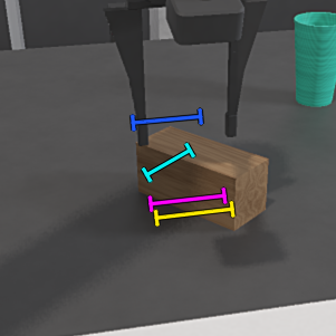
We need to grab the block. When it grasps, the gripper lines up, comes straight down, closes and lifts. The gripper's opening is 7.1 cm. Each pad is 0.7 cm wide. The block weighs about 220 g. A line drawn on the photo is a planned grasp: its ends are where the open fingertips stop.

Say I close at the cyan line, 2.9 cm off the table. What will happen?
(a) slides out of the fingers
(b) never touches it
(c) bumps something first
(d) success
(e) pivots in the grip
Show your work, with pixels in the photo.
Open fingertips: [146, 174] and [189, 150]
Way in: clear.
The fingers overlap it by 2.6 cm from their tips.
Width at the pads: 5.2 cm
Once gripped, the pads press on it head-on.
Weight: about 220 g
Center of mass: [200, 175], 4.3 cm horizontally from the middle of where it's gripped
The pads can hold that.
Answer: d
